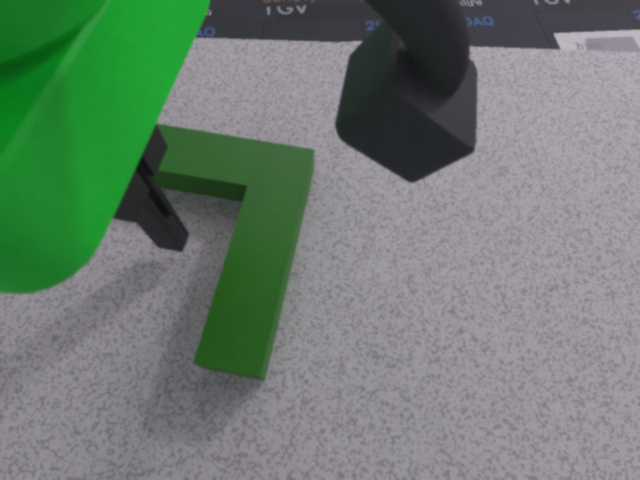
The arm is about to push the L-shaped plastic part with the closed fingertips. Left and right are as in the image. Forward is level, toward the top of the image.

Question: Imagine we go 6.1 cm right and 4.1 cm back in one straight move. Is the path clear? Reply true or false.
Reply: false
